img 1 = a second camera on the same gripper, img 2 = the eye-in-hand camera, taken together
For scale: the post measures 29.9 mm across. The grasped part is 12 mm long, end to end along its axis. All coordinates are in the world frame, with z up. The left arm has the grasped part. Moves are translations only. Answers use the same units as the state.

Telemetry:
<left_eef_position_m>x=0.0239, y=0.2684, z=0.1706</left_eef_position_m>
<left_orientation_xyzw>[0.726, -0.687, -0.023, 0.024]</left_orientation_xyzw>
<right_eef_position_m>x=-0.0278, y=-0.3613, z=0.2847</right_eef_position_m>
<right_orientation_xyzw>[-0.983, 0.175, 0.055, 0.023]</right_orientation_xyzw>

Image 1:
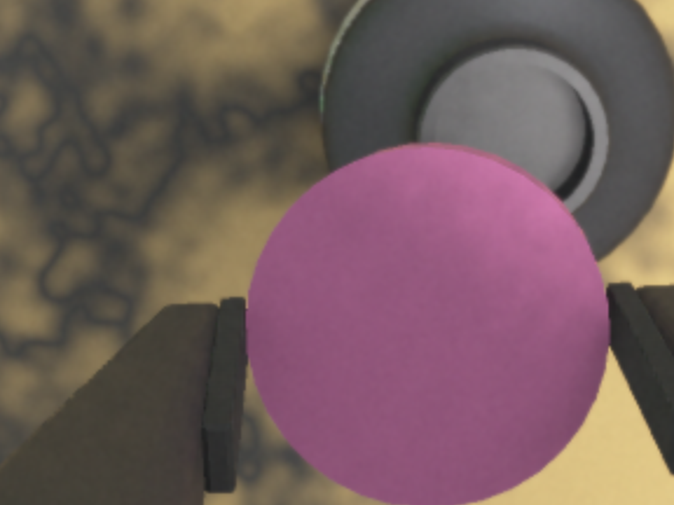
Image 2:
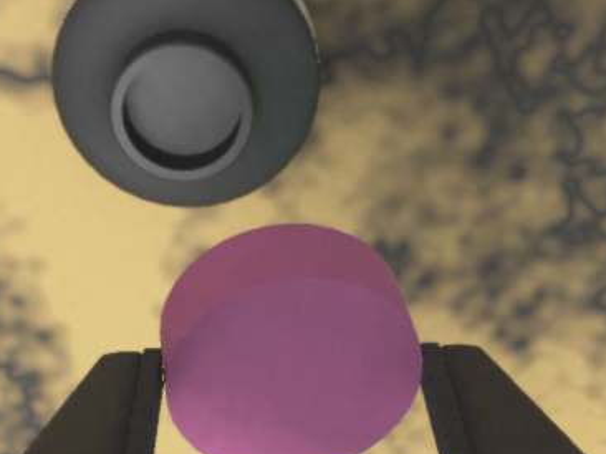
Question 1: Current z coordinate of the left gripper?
0.1706 m

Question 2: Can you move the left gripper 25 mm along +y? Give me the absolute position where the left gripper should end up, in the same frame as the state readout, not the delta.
x=0.0239, y=0.2934, z=0.1706
